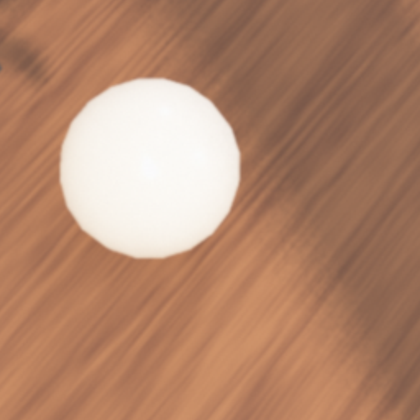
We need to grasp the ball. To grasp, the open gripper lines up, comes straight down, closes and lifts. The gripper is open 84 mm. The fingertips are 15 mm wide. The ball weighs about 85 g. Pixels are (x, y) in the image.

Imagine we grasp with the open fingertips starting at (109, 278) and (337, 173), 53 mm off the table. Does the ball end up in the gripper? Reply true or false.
false
